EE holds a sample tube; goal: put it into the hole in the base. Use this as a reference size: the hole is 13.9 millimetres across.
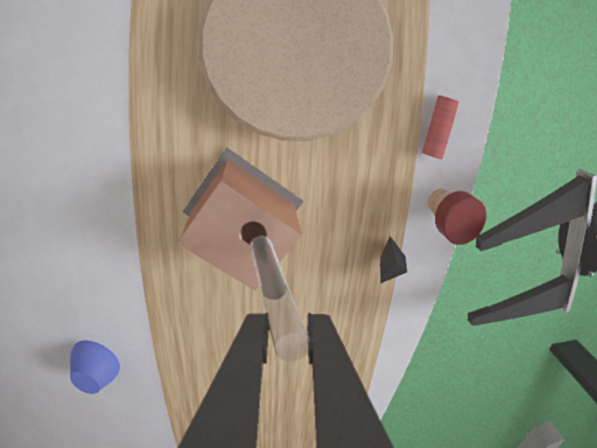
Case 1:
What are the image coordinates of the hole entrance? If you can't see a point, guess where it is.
x=252, y=233
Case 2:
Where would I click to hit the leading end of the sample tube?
x=260, y=245
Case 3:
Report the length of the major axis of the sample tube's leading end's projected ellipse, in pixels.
19
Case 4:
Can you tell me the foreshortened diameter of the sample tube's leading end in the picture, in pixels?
18
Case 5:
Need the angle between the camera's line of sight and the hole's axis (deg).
25
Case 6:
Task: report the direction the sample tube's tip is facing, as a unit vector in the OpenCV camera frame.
[-0.17, -0.19, 0.97]
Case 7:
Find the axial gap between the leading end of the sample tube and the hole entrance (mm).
1
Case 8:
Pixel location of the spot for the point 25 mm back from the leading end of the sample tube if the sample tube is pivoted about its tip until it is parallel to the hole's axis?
x=261, y=267
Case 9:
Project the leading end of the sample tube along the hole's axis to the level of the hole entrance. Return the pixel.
x=260, y=244
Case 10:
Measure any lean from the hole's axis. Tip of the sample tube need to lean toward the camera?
Yes
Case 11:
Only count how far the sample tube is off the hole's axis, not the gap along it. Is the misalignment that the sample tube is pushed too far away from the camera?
Yes
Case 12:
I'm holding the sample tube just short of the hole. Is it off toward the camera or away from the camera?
It's off away from the camera.
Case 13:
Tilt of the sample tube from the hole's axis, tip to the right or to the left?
left
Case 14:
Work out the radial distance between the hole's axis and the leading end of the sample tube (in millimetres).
8
